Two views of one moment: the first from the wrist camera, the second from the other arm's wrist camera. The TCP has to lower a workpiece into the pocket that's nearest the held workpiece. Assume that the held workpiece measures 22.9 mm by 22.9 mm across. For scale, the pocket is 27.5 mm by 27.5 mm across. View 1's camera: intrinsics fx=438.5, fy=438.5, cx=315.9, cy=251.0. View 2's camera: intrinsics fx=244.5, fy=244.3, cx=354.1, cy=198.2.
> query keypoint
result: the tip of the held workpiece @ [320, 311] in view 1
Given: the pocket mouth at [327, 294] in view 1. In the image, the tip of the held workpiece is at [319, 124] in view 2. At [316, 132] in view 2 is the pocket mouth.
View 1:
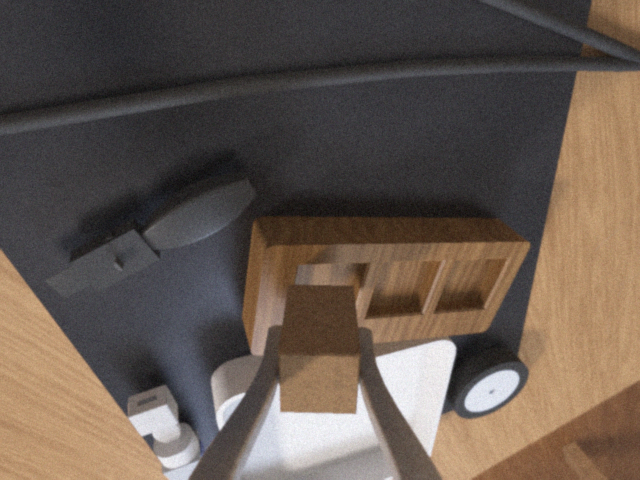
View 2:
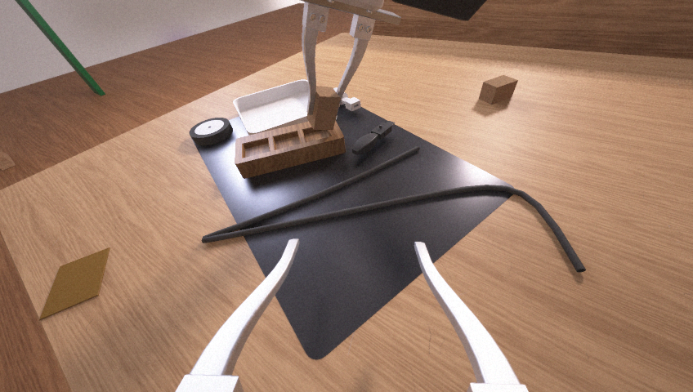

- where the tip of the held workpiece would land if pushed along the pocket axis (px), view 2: [321, 131]
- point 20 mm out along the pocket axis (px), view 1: [346, 330]
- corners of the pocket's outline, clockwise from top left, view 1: [299, 266], [368, 264], [352, 319], [287, 324]

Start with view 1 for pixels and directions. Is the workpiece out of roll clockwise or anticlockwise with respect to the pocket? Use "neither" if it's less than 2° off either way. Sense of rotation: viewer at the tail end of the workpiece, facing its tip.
anticlockwise

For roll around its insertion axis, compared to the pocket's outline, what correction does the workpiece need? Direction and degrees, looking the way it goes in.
Clockwise 9°

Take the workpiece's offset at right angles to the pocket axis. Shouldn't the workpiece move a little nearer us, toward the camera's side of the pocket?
No
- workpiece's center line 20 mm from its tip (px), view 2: [323, 107]

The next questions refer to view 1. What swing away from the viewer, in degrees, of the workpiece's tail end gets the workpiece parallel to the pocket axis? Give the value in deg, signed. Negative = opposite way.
15
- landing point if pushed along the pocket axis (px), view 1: [312, 295]
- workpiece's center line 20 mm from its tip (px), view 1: [319, 347]
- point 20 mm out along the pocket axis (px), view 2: [312, 116]
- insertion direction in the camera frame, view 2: [0.09, 0.68, 0.72]
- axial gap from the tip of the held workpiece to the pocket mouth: 9.2 mm
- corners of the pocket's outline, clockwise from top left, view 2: [302, 129], [325, 124], [330, 135], [306, 141]

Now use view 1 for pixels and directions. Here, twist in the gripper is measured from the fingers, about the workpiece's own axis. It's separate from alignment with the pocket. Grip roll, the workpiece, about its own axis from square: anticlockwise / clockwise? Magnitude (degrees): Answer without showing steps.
0°

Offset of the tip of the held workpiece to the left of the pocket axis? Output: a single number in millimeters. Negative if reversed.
5.1

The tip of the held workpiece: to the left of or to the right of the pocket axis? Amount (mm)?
5.1 mm left
